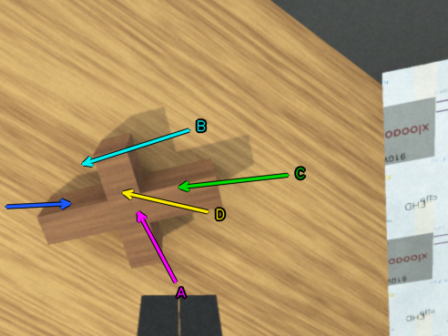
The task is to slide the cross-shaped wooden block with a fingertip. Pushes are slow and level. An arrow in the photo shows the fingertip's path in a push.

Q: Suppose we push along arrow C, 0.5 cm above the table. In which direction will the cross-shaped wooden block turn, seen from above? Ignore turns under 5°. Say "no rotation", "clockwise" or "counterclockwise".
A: no rotation
